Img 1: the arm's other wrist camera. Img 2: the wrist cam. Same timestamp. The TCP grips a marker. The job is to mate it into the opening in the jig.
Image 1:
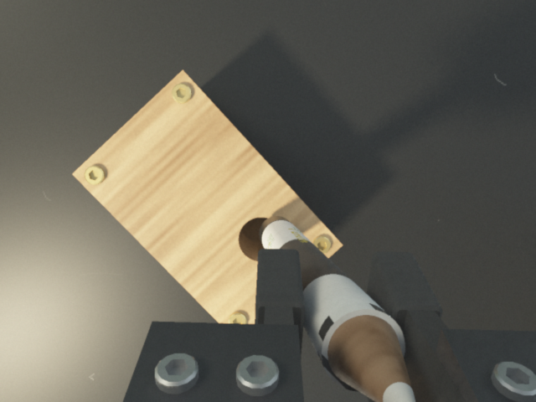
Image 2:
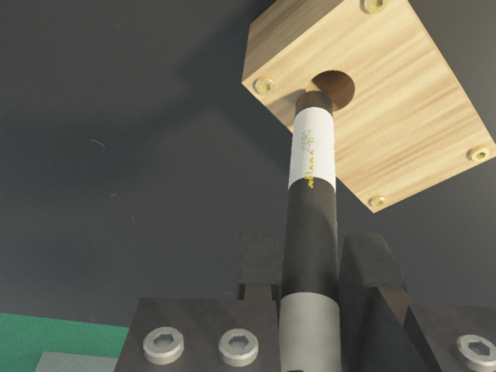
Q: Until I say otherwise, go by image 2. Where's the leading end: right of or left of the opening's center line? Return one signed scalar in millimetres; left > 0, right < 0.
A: 5.6
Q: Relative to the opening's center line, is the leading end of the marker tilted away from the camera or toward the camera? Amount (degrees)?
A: Away, 1°
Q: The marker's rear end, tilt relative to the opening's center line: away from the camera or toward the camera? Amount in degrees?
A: Toward, 1°
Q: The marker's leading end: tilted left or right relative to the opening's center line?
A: Right
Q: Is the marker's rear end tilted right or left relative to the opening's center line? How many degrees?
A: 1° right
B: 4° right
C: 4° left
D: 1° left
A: C
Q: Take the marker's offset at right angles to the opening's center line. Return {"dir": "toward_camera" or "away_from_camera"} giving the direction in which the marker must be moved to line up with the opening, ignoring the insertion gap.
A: {"dir": "toward_camera"}
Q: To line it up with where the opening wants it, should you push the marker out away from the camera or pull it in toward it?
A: Pull in
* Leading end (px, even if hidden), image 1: (276,232)
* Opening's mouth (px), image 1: (260,239)
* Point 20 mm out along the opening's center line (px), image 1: (263,252)
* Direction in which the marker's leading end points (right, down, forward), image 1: [-0.11, -0.11, 0.99]
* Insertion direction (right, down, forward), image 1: [-0.05, -0.11, 0.99]
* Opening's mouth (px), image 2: (330,92)
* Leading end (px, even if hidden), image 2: (314,104)
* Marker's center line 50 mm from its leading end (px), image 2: (310,221)
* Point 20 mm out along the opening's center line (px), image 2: (335,129)
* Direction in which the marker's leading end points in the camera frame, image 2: [0.13, -0.69, 0.71]
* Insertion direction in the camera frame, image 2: [0.07, -0.70, 0.71]
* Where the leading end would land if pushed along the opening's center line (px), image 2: (313,99)
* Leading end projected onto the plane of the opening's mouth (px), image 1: (275,231)
